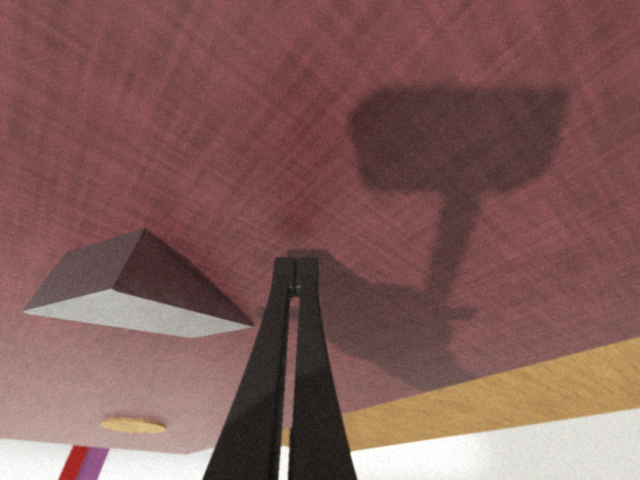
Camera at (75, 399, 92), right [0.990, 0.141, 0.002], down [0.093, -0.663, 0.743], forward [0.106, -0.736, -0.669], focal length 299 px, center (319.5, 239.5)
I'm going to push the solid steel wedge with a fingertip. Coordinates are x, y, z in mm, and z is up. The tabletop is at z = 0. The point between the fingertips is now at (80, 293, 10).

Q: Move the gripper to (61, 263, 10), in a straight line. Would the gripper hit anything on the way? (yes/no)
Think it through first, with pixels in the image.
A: Path of the gripper's tip: (297, 262) to (254, 293)
Height above the table: 10 mm to 10 mm
Nothing is in the way.
Answer: no
